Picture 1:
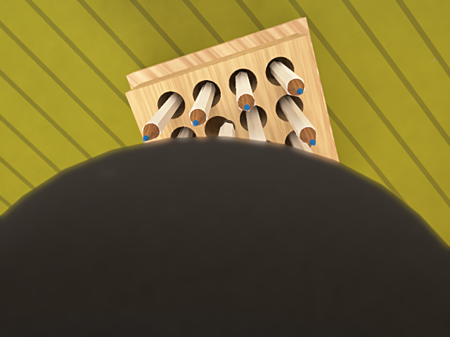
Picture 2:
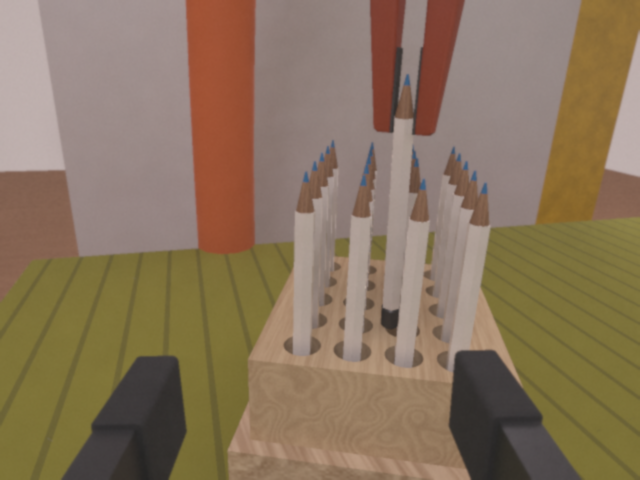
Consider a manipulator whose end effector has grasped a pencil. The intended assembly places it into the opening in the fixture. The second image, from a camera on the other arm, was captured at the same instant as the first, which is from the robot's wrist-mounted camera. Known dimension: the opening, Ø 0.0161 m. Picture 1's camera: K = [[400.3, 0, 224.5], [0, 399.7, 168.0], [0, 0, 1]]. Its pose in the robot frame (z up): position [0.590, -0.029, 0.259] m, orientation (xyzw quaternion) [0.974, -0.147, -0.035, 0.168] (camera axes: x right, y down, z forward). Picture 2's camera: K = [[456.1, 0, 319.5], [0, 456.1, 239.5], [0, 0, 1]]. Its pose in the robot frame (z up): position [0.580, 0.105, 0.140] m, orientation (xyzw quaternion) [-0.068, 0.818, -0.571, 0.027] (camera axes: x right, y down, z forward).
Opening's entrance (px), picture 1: x=218, y=129
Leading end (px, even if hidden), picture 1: x=227, y=126
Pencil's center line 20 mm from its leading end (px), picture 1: x=227, y=131
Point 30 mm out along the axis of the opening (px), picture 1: x=216, y=143
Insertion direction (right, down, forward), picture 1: [0.02, -0.34, 0.94]
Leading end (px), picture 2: x=389, y=325
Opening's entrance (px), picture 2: x=402, y=329
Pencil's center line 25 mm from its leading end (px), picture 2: x=392, y=278
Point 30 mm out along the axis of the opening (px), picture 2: x=409, y=269
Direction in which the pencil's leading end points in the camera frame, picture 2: [0.01, 0.90, 0.43]
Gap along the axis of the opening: 0.15 cm
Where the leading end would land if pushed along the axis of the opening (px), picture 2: x=389, y=328
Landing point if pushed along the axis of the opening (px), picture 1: x=228, y=126

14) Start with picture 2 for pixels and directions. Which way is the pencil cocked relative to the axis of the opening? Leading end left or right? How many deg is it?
1 deg right

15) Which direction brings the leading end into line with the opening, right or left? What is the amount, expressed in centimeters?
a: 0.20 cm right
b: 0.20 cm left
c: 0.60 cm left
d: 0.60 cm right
d

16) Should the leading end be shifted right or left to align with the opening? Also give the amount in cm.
0.60 cm right

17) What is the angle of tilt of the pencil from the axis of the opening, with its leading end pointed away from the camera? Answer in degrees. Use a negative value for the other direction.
6

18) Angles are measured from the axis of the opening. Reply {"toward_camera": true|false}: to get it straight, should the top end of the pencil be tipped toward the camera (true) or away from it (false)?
{"toward_camera": false}

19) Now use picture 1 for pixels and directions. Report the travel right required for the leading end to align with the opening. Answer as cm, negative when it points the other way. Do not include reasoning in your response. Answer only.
-0.57

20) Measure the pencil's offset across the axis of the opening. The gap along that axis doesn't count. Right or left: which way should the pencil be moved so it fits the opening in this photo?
left
